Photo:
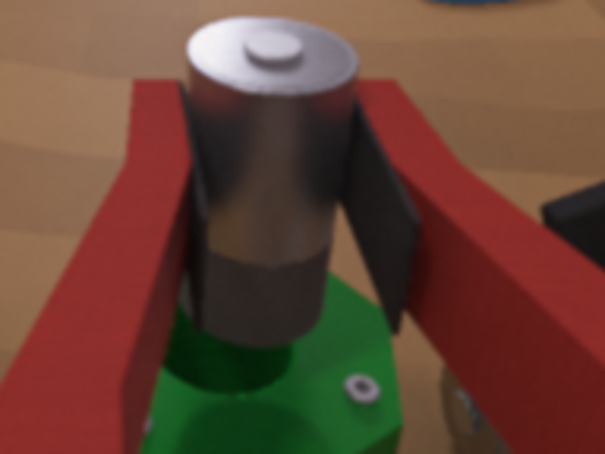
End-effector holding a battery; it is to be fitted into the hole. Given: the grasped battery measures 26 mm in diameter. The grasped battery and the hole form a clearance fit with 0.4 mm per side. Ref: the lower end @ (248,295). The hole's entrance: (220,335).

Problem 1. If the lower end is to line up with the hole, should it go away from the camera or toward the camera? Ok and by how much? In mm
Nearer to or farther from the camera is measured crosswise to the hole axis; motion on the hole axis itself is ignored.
0 mm
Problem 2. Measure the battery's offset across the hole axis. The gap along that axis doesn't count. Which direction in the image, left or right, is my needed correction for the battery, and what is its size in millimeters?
Left, 4 mm
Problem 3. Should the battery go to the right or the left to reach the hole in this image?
The left
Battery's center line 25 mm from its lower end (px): (259,182)
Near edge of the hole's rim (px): (215,389)
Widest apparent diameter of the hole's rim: 145 px
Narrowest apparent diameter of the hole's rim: 101 px
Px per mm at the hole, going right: 5.4
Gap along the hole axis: 11 mm
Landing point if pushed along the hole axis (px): (244,341)
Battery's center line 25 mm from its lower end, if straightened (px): (259,182)
